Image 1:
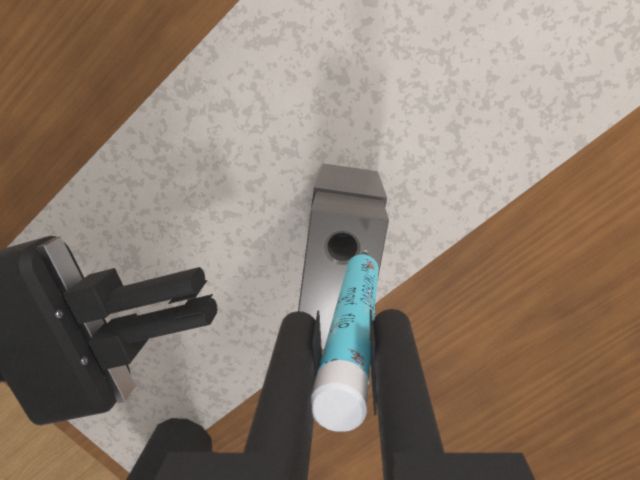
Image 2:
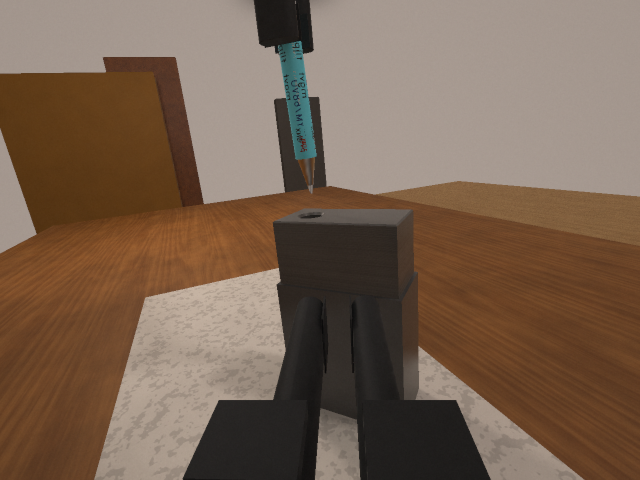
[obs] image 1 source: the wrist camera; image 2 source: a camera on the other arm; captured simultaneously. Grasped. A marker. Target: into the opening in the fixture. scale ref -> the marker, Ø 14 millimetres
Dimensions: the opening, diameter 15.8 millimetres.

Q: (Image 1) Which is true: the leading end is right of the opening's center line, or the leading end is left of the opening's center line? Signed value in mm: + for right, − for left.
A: 11.7
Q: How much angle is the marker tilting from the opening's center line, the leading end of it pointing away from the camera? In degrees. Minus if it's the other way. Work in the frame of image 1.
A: 1
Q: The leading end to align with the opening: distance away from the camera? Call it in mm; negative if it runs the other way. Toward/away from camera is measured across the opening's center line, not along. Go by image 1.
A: 2.4
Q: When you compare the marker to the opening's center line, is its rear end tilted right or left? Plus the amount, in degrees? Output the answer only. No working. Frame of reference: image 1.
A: Left, 5°
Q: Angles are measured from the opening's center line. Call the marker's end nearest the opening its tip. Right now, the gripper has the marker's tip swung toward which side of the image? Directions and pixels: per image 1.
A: Right
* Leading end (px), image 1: (365, 251)
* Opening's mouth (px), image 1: (342, 248)
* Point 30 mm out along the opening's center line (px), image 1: (341, 269)
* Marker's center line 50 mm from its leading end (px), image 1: (358, 293)
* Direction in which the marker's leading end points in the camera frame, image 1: [0.15, -0.29, 0.95]
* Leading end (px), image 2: (311, 193)
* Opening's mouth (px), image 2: (311, 215)
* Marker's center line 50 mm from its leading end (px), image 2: (300, 116)
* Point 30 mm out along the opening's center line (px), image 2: (306, 169)
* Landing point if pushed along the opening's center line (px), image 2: (313, 211)
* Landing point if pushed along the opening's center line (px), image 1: (364, 243)
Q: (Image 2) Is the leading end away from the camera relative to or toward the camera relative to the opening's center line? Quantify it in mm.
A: Away, 11.9 mm
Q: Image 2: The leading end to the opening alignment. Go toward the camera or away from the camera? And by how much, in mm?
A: Toward, 11.9 mm
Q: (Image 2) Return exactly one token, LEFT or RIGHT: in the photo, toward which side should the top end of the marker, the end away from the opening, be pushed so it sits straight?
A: RIGHT
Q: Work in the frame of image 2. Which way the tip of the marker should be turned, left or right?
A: It should be turned to the left.
